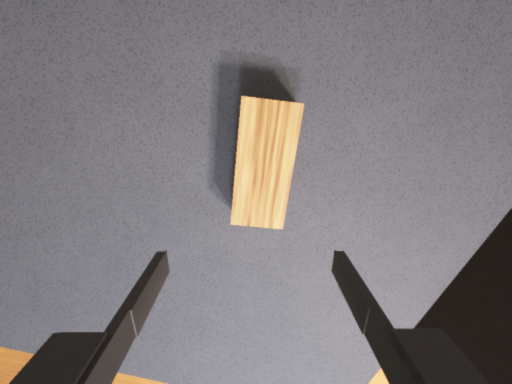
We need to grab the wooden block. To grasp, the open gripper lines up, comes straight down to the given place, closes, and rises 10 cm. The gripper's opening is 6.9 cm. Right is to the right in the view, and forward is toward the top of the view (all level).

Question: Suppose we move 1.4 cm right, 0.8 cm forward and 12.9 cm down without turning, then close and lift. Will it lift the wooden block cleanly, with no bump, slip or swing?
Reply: Yes

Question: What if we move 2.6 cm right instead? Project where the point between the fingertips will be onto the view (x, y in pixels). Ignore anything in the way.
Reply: (311, 260)

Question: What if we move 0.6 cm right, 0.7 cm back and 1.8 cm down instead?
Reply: (263, 251)

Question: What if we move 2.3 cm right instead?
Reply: (305, 260)

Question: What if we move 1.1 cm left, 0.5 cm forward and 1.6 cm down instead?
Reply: (227, 230)
